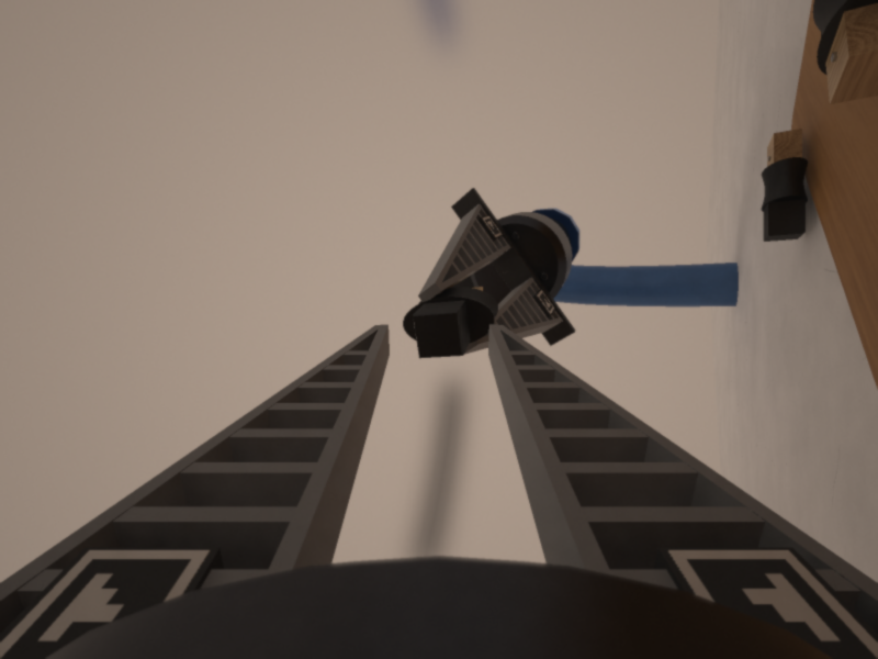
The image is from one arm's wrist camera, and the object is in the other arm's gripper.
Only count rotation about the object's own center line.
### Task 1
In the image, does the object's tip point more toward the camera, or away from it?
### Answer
Toward
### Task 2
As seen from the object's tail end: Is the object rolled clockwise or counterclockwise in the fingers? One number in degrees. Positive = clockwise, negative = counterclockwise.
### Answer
-30
